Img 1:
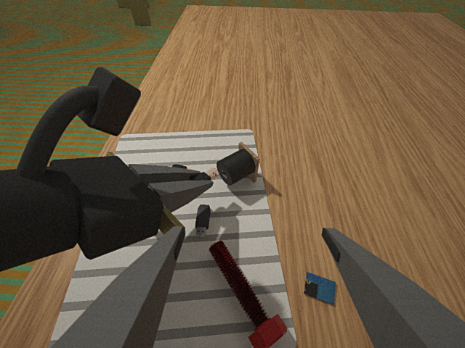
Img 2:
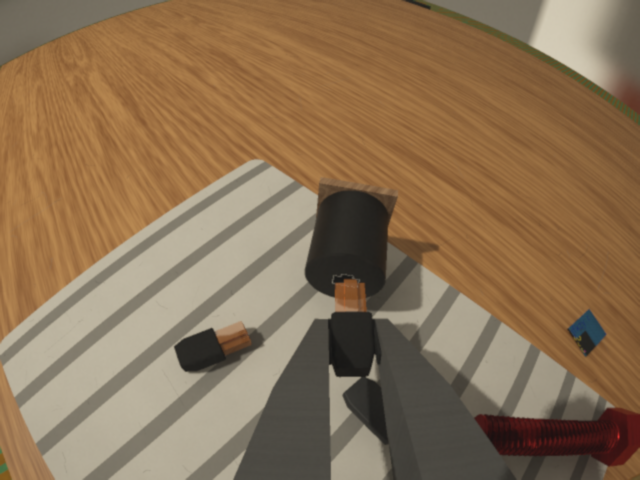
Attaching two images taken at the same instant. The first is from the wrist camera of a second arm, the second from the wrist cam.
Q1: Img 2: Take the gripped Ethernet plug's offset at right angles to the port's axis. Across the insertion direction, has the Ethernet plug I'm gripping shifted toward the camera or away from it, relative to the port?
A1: It has shifted toward the camera.
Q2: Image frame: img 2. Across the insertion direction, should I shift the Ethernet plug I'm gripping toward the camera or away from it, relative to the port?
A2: I should shift it away from the camera.
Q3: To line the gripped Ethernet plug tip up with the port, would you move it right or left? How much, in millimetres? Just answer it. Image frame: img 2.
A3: Left, 2.0 mm
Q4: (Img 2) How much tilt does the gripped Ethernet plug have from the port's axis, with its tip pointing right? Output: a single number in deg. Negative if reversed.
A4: -8
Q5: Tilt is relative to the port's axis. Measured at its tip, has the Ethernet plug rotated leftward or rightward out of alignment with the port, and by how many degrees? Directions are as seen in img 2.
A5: Leftward, 8°
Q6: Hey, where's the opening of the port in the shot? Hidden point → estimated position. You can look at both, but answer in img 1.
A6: (224, 174)
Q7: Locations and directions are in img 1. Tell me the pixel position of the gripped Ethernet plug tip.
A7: (216, 171)
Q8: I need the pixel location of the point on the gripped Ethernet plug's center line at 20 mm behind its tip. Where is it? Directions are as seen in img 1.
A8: (204, 179)
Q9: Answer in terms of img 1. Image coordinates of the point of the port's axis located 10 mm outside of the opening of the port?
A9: (218, 177)
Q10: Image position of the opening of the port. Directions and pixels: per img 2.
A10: (345, 281)
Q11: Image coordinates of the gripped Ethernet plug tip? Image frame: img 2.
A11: (349, 287)
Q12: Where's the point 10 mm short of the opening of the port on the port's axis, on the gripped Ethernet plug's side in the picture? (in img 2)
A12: (343, 299)
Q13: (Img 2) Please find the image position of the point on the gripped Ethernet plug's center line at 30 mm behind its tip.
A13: (352, 354)
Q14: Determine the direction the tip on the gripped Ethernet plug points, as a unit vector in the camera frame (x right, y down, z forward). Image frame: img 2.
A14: [0.01, -0.73, 0.68]
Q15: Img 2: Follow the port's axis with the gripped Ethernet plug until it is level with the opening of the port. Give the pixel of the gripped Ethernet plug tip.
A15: (352, 261)
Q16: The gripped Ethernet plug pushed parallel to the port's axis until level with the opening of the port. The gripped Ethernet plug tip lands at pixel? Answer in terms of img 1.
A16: (224, 167)
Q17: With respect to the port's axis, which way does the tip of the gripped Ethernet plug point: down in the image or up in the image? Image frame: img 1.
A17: Up
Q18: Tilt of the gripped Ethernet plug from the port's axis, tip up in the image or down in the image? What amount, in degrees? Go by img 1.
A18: Up, 4 degrees
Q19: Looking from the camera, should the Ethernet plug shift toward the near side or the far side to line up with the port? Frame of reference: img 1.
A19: Far side
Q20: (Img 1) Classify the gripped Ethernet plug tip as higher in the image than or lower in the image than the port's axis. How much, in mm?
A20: Higher, 8.7 mm
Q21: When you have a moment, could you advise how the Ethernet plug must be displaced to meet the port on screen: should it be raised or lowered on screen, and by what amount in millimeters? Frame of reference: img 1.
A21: Lowered, 8.7 mm
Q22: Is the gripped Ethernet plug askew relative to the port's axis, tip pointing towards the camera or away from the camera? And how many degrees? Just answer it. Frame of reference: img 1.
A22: Away, 8 degrees
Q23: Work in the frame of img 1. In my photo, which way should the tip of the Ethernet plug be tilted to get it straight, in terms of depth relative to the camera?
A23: Toward the camera
